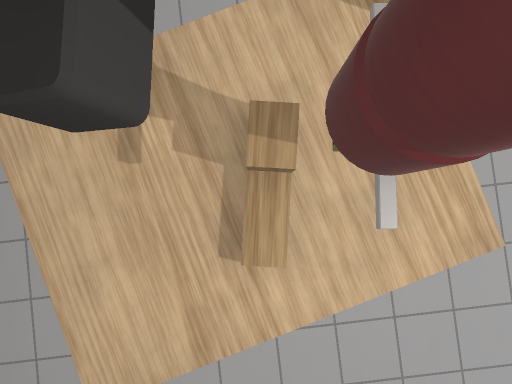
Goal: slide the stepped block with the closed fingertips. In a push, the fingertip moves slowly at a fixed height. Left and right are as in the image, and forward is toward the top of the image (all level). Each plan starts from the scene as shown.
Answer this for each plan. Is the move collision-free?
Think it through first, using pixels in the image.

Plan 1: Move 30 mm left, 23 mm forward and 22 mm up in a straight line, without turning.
Path of the gripper's tip: (342, 143) to (310, 106)
Height above the table: 28 mm to 50 mm
Nothing is in the way.
Answer: Yes.

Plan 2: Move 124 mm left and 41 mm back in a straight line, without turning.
Path of the gripper's tip: (342, 143) to (190, 193)
Height above the table: 28 mm to 28 mm
After 31 mm, a finger hits the stepped block at (297, 142).
Answer: No.

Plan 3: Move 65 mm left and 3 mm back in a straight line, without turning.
Path of the gripper's tip: (342, 143) to (263, 147)
Height above the table: 28 mm to 28 mm
After 30 mm, a finger hits the stepped block at (297, 131).
Answer: No.
